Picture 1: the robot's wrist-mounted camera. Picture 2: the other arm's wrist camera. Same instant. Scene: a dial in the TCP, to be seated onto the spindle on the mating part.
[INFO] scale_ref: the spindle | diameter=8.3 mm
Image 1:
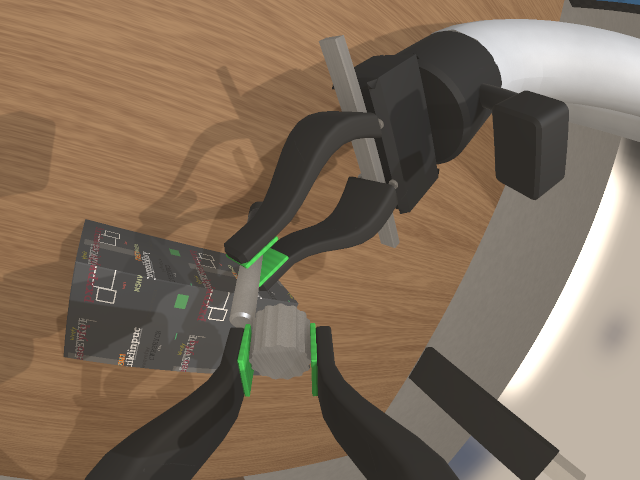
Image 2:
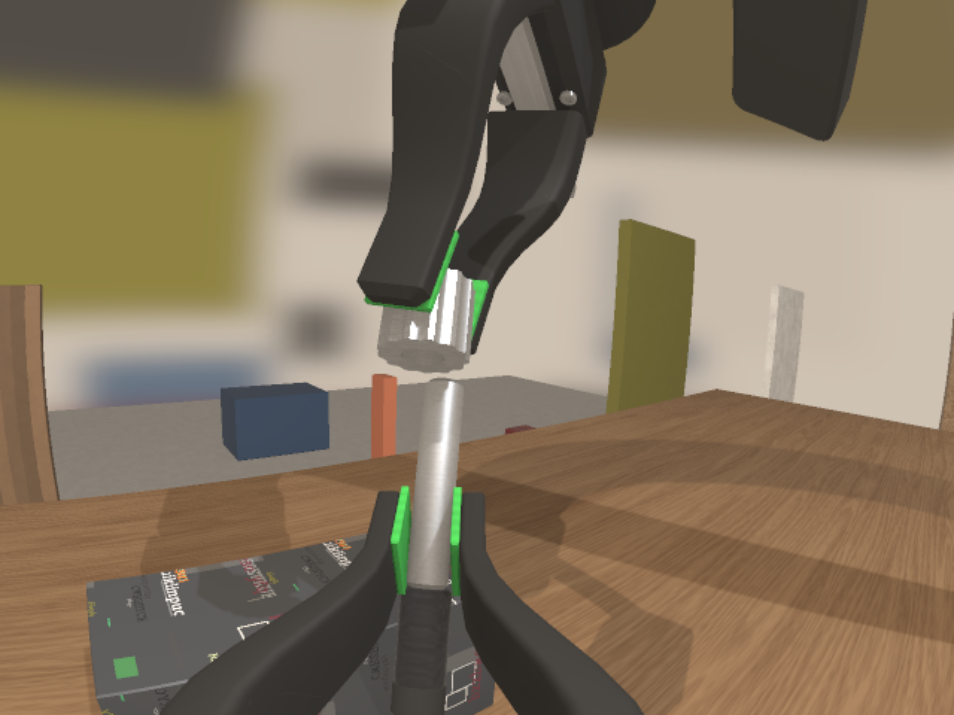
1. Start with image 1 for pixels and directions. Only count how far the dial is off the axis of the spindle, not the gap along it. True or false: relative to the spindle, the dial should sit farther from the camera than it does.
True

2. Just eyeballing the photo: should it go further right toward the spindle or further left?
It should go further left.

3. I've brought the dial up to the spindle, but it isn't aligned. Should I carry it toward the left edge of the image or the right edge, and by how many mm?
The left edge, 12.8 mm

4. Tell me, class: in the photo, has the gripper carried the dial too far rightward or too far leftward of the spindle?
It has carried it too far rightward.
